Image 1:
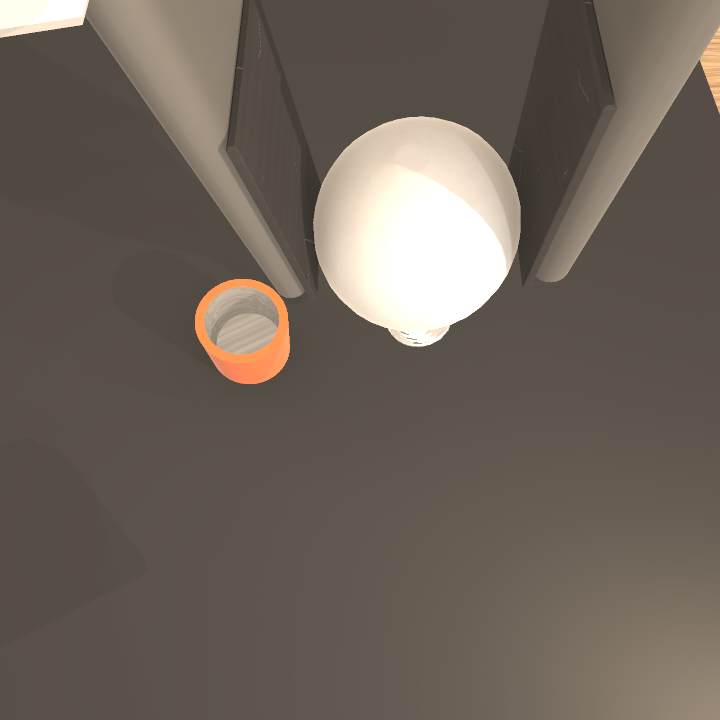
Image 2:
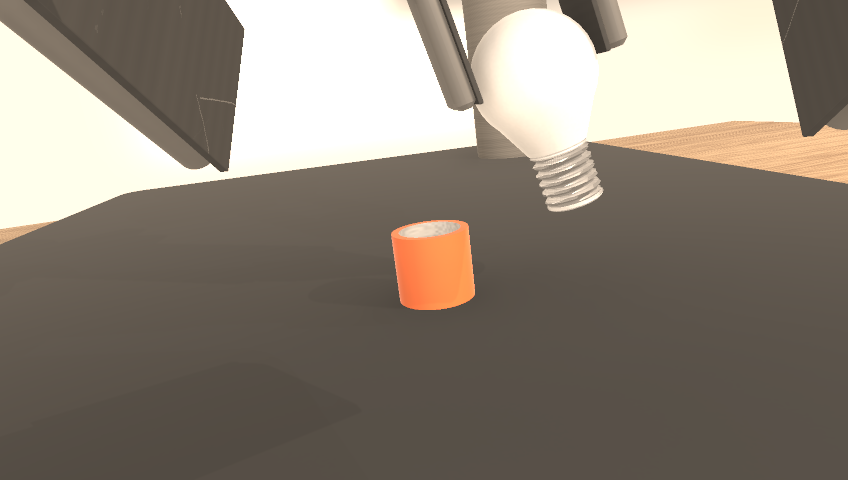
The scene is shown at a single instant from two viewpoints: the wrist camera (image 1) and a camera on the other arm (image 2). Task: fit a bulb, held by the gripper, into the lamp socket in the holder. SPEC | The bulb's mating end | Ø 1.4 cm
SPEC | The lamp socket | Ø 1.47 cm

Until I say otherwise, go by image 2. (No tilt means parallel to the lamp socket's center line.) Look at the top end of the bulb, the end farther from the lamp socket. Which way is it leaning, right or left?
Left

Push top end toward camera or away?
away

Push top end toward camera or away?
away

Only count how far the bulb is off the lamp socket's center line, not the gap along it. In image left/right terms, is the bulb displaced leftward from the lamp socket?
No

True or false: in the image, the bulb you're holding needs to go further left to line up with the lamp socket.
True

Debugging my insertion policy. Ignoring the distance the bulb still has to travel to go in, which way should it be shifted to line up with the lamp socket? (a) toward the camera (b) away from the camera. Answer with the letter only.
a

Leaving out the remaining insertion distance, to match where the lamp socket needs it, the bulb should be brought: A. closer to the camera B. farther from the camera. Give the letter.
A

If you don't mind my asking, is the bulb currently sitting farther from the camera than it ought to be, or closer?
farther
